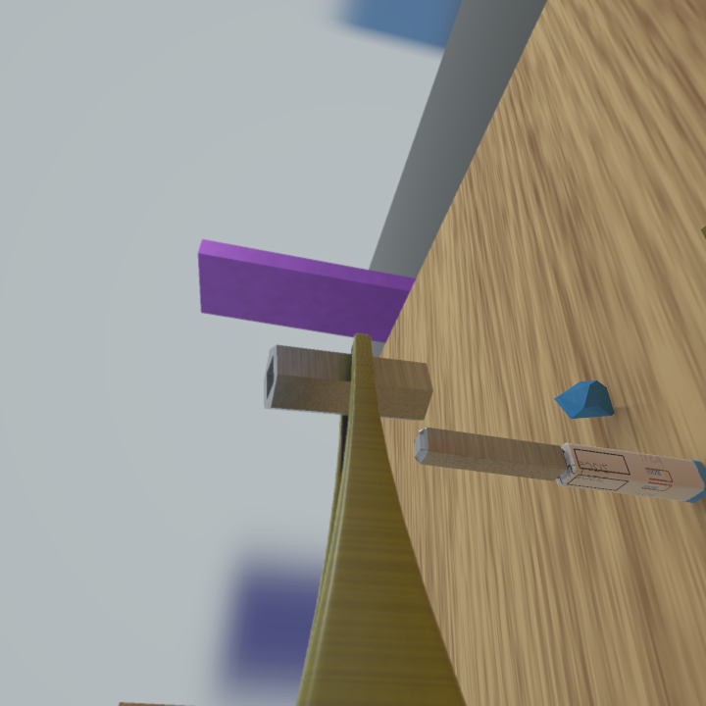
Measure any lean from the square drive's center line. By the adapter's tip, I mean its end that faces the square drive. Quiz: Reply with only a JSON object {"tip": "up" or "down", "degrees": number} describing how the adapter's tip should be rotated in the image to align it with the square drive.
{"tip": "down", "degrees": 3}
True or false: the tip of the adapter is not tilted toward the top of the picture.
False
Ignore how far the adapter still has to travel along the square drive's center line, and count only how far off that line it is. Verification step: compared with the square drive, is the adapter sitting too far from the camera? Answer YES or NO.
NO
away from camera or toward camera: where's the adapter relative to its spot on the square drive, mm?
toward camera, 6.1 mm
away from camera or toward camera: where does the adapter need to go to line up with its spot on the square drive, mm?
away from camera, 6.1 mm
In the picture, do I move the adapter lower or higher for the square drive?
Move it lower in the picture.
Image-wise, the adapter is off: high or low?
High
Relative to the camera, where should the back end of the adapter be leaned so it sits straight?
Away from the camera
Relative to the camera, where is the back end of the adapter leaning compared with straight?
Toward the camera
